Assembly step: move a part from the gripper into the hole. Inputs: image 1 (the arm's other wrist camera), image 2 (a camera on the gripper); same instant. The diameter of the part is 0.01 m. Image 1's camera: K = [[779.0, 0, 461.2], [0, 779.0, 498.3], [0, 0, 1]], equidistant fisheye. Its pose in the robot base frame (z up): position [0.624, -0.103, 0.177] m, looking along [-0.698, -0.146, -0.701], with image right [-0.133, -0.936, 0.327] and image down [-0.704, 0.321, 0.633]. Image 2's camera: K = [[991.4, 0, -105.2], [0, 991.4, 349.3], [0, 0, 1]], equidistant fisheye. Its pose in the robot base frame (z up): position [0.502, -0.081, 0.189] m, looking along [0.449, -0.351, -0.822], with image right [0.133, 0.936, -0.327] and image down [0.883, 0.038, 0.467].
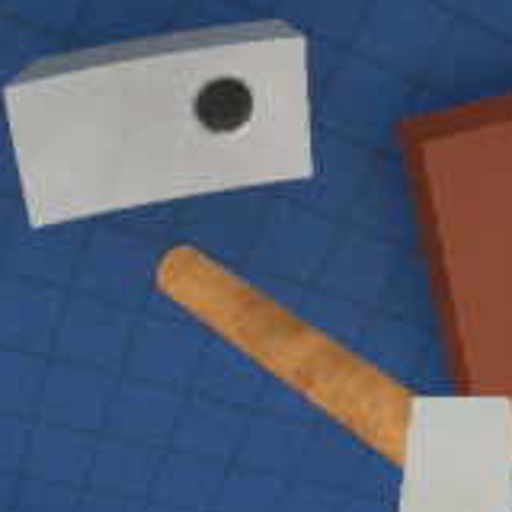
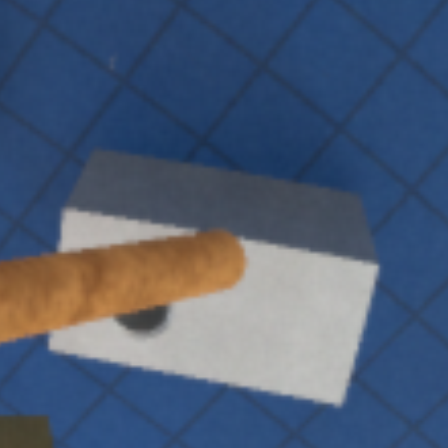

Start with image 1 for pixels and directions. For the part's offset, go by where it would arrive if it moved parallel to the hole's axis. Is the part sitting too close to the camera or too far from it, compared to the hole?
Too far
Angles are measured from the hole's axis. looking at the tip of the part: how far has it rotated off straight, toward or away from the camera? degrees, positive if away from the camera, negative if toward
-11°
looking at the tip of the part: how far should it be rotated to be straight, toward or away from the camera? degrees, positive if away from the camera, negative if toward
+11°
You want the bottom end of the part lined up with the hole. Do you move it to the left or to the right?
Right
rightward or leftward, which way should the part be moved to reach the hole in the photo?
rightward
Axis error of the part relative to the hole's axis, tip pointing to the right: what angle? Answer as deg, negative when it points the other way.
-31
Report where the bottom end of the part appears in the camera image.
(178, 270)
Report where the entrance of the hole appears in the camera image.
(225, 107)
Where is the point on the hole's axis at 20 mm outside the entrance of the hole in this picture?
(231, 127)
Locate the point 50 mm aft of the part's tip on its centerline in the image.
(359, 396)
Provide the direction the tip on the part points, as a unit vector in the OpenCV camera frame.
[-0.76, -0.55, 0.35]
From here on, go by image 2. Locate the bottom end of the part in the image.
(219, 260)
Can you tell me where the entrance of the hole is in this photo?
(139, 308)
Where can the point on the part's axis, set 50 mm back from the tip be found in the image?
(18, 298)
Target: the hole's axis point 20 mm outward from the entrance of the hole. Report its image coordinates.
(126, 354)
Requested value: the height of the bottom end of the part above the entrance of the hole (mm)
26.5 mm
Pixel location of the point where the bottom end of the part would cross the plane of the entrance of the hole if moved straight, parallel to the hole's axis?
(224, 206)
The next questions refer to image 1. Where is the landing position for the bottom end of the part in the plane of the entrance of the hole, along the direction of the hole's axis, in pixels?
(176, 223)
